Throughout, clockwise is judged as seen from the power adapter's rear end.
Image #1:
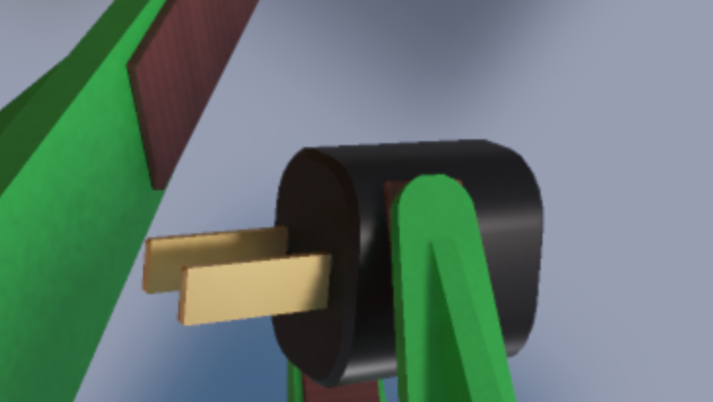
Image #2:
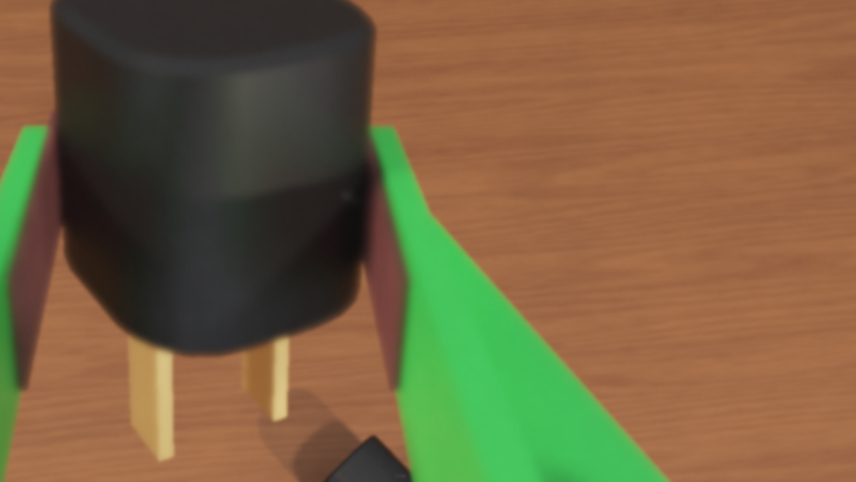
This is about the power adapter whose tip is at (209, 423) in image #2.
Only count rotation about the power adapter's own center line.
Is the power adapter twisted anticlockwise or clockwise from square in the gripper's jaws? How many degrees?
anticlockwise, 28°
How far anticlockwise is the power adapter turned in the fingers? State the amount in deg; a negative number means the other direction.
28
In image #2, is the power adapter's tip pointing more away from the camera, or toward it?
away
